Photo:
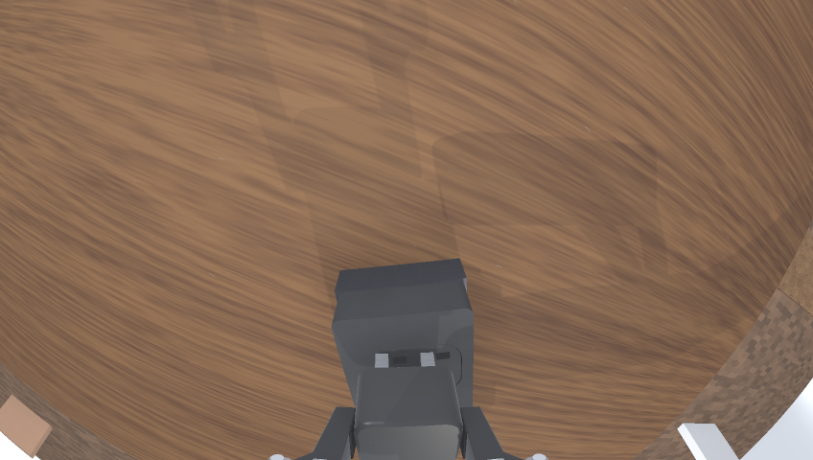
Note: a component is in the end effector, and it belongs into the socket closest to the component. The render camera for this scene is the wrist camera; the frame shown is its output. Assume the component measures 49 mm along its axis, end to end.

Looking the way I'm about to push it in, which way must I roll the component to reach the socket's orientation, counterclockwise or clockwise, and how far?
Counterclockwise, 6°.
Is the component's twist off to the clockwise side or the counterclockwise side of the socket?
clockwise
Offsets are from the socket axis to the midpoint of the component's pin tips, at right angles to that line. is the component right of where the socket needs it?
no
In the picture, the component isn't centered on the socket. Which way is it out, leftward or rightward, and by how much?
Leftward, 9.3 mm
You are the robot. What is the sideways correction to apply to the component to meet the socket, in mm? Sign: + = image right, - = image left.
+9.3 mm
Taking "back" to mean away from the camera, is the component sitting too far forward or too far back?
too far forward
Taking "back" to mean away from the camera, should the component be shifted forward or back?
back
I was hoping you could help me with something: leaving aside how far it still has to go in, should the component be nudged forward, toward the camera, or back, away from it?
back
